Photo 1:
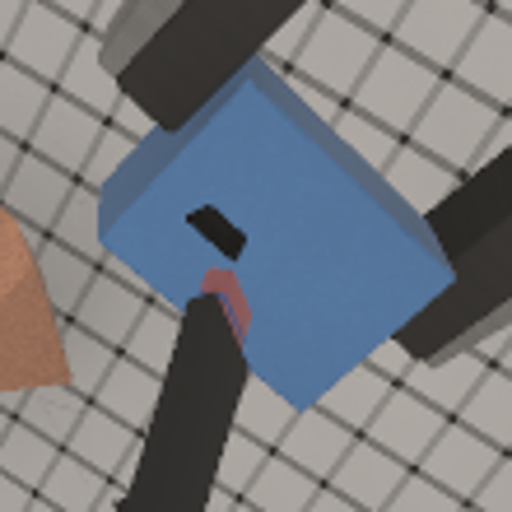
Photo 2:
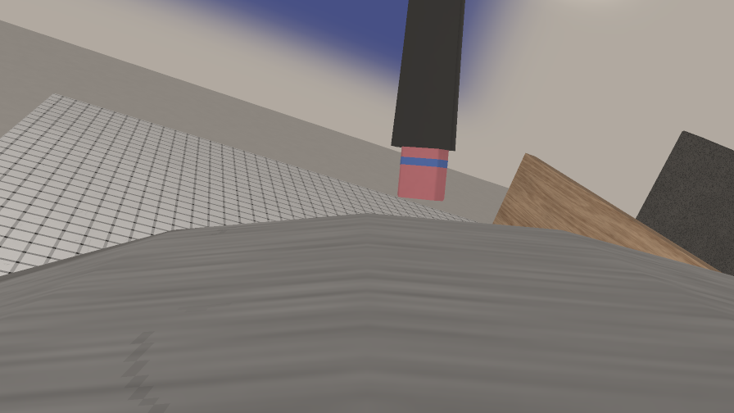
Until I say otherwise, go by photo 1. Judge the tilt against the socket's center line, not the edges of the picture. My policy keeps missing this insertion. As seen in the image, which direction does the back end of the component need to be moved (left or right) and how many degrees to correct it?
Right, 14 degrees
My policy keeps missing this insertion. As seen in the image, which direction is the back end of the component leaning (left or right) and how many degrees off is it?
Left, 14 degrees
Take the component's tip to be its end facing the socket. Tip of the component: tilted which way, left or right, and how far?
14° to the right
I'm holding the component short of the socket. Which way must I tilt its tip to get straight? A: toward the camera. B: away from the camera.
B
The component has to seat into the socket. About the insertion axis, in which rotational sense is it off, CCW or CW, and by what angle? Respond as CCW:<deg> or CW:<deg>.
CW:23
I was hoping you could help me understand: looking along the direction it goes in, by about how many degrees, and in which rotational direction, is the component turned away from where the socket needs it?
23° clockwise
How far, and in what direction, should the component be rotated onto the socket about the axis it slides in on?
23 degrees counterclockwise
